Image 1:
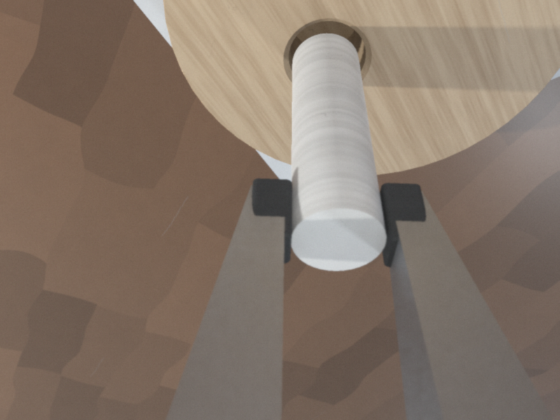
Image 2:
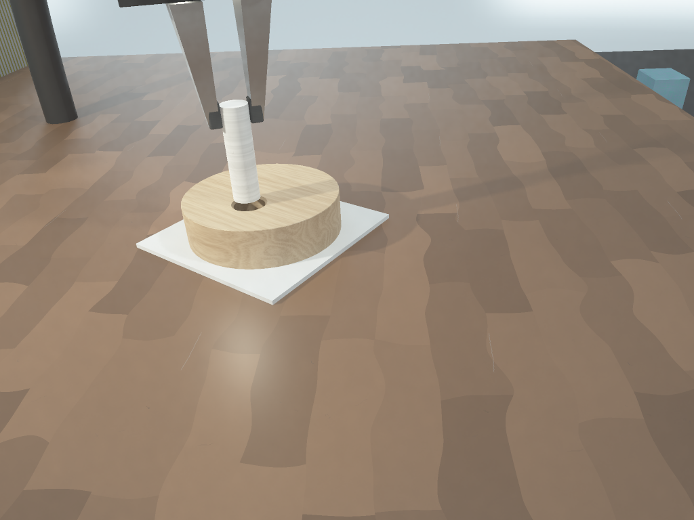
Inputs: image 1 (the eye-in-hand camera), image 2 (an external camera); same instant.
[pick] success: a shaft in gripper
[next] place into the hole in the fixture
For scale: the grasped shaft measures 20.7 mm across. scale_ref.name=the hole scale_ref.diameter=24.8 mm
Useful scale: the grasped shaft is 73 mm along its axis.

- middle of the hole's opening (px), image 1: (327, 60)
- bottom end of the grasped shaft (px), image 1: (325, 64)
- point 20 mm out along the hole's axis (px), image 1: (329, 95)
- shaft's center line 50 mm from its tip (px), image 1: (333, 170)
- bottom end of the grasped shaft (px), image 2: (247, 197)
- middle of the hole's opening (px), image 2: (249, 203)
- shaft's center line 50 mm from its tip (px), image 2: (237, 135)
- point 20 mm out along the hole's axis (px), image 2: (245, 179)
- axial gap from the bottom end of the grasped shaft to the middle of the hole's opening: 4.4 mm
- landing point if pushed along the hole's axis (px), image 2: (247, 202)
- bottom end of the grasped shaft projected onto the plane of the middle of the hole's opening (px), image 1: (325, 56)
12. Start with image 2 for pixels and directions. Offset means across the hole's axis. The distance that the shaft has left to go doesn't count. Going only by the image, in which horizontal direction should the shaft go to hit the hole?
Rightward
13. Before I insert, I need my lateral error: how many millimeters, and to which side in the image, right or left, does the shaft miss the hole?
1.0 mm, left
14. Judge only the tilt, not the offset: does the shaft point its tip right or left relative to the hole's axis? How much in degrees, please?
0 deg
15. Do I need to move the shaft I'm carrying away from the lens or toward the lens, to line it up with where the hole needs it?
I need to move it toward the lens.
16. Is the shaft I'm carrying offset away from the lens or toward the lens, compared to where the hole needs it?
It's offset away from the lens.
